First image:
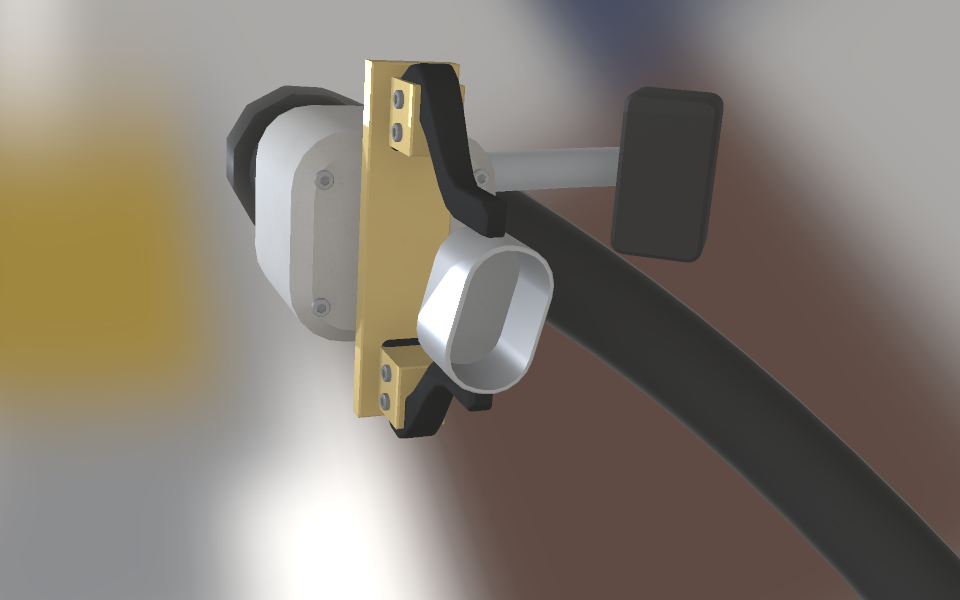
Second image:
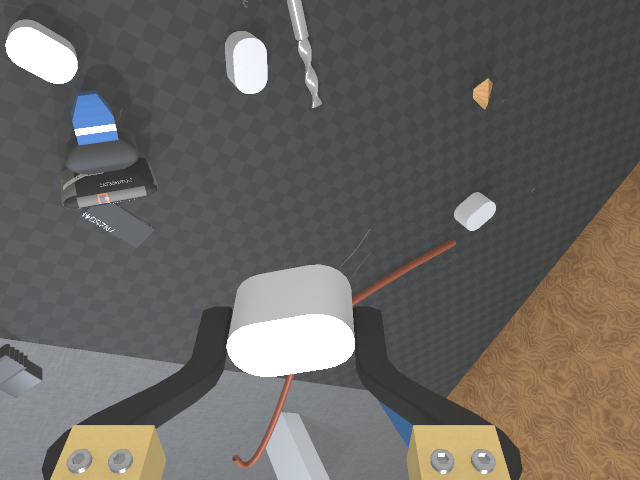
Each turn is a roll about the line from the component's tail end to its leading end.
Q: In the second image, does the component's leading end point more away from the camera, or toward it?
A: away
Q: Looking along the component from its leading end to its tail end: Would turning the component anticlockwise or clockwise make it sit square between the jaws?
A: anticlockwise
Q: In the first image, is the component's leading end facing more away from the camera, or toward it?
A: toward
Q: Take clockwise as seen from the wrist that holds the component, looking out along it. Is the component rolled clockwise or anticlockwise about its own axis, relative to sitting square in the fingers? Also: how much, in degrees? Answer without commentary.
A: anticlockwise, 13 degrees
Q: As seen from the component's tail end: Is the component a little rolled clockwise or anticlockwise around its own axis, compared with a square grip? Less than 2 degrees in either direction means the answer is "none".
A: anticlockwise
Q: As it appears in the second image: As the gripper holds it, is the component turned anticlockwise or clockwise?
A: anticlockwise
